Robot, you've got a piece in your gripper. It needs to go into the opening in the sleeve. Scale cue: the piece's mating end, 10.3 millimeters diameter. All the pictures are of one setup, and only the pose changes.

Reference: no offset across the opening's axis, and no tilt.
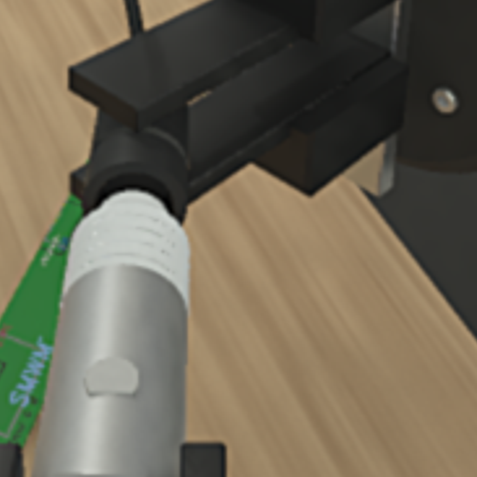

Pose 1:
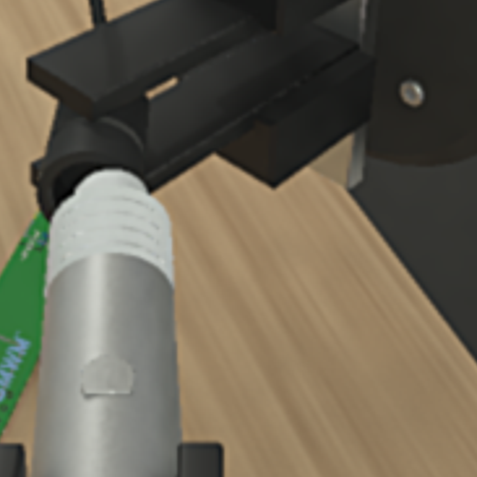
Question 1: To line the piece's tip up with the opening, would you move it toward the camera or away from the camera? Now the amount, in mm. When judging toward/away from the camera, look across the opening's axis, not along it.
Away, 3 mm
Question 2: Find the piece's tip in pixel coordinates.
(111, 197)

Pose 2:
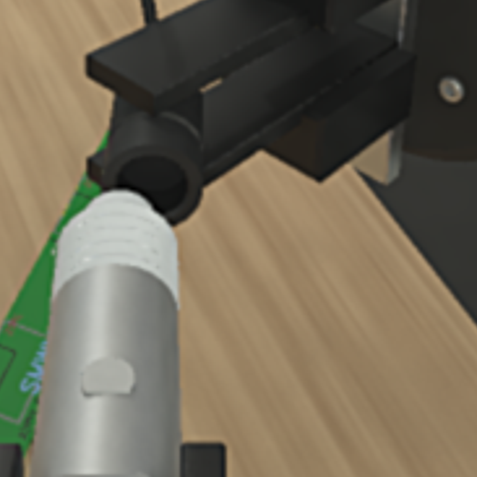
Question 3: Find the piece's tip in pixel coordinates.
(119, 220)

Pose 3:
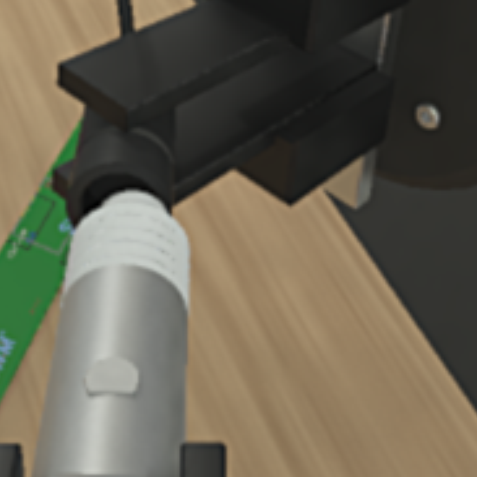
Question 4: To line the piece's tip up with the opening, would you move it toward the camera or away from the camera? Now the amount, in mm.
Toward, 1 mm
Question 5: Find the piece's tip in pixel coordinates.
(133, 220)

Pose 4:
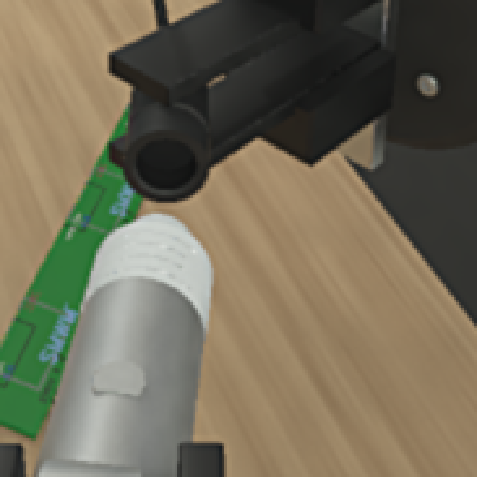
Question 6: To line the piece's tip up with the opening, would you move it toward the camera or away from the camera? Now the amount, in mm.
Away, 9 mm
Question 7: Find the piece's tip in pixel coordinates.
(159, 244)

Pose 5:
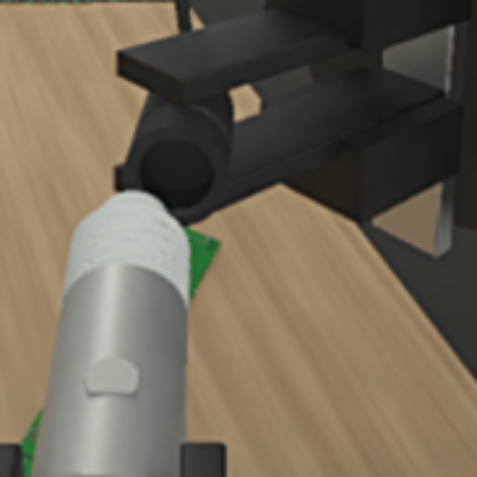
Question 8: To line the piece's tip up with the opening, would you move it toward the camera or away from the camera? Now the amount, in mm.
Toward, 6 mm
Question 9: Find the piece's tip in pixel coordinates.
(133, 220)
